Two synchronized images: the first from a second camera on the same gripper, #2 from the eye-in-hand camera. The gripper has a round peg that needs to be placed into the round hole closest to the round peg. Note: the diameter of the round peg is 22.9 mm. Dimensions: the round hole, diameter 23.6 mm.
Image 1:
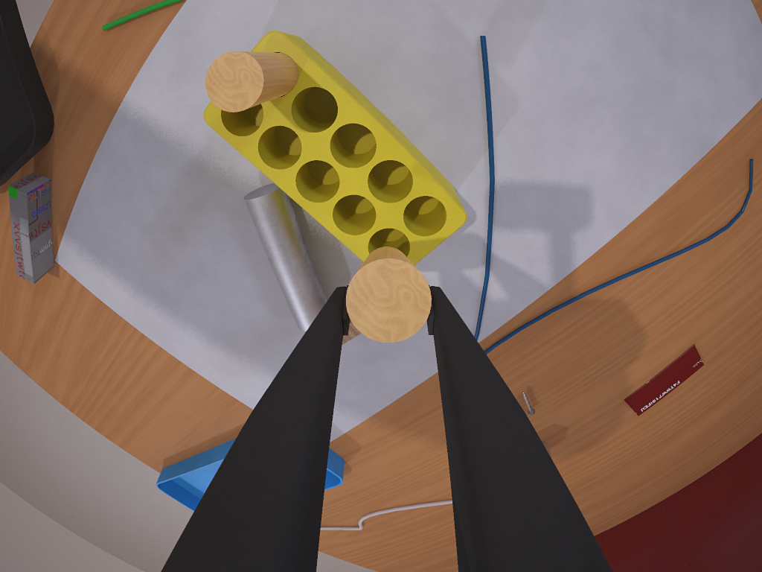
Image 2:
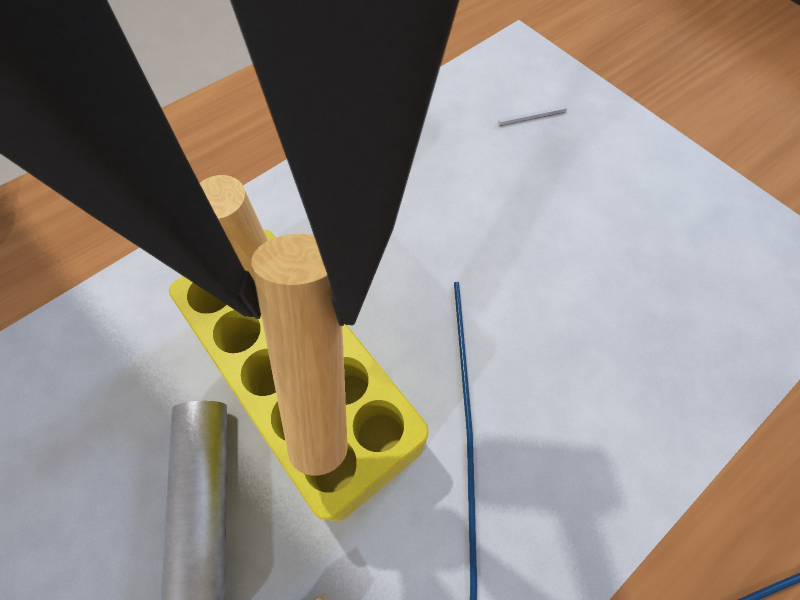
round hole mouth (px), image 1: (389, 247)
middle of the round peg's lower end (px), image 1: (386, 269)
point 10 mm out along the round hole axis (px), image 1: (389, 255)
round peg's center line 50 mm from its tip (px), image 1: (387, 282)
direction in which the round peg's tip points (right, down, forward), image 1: [0.01, -0.13, 0.99]
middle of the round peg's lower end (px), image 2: (318, 448)
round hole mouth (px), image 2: (330, 464)
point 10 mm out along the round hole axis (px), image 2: (326, 461)
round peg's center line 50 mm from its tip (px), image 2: (308, 361)
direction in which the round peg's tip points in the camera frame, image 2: [-0.05, 0.76, 0.65]
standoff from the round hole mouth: 29.8 mm
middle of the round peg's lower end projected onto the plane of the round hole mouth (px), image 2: (328, 458)
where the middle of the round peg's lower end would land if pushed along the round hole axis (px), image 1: (386, 243)
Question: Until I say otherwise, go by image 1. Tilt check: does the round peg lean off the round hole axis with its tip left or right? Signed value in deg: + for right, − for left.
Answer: 0
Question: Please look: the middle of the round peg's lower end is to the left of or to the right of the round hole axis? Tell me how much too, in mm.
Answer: left, 1.2 mm
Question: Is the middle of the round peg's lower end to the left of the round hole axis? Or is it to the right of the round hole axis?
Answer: left
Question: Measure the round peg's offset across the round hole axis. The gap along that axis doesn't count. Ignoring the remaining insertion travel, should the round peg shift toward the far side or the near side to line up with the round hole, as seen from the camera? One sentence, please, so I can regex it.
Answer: It should shift toward the far side.
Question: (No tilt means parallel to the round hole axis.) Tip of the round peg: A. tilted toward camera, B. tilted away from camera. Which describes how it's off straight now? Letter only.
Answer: B
